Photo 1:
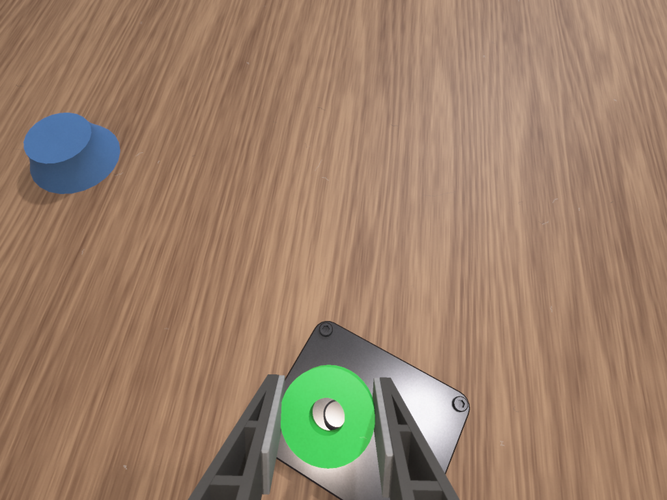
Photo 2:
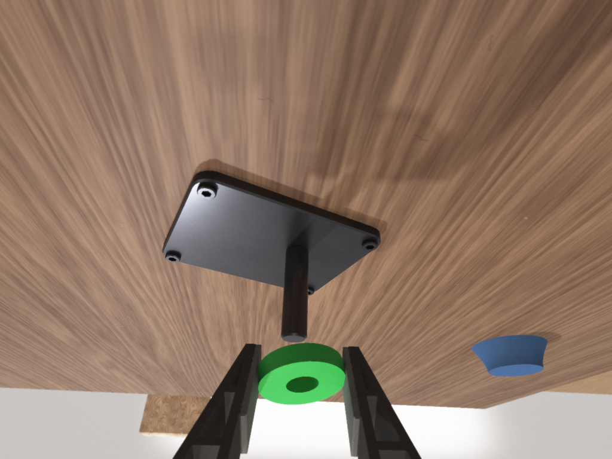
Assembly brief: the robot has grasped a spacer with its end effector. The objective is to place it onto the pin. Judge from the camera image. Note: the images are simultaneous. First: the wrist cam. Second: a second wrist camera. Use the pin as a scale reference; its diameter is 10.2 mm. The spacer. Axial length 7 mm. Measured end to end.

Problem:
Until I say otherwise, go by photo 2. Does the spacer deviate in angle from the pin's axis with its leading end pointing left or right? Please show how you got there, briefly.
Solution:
Leading end at [300, 366]
10 mm back along its center line: [303, 392]
If it were straight, that would be at [299, 395]
The difference has a component of 3.6 px right
At about 2.84 px/mm, that's 3.6 / 2.84 = 1.3 mm
Its back end leans asin(1.3 / 10) = 7° that way, so its leading end points left
=> Left

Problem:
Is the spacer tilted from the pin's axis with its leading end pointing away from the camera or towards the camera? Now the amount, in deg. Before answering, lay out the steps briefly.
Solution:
Leading end at [300, 366]
10 mm back along its center line: [303, 392]
If it were straight, that would be at [299, 395]
The difference has a component of 1.4 px towards the camera
At about 0.55 px/mm, that's 1.4 / 0.55 = 2.5 mm
Its back end leans asin(2.5 / 10) = 14° that way, so its leading end points away from the camera
=> Away, 14°
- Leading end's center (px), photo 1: [329, 412]
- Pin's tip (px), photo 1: [337, 413]
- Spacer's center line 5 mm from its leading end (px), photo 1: [327, 415]
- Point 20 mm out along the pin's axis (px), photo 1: [338, 410]
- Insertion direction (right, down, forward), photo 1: [-0.01, 0.43, 0.90]
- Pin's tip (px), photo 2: [293, 339]
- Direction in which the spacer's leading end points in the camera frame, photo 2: [-0.11, -0.65, 0.75]
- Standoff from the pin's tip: 10.0 mm
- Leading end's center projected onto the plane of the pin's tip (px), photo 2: [301, 339]
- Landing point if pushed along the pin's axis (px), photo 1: [329, 413]

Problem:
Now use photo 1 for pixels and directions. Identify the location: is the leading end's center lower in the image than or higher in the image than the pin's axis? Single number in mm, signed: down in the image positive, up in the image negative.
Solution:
0.0
